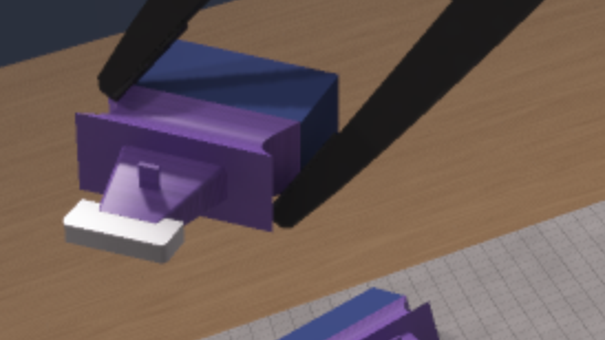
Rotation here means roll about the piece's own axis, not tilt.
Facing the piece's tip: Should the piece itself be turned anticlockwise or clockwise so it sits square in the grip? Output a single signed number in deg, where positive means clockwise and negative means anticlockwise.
26
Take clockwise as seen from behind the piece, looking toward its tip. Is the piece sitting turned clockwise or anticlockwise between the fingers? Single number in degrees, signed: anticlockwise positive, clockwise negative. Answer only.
-26
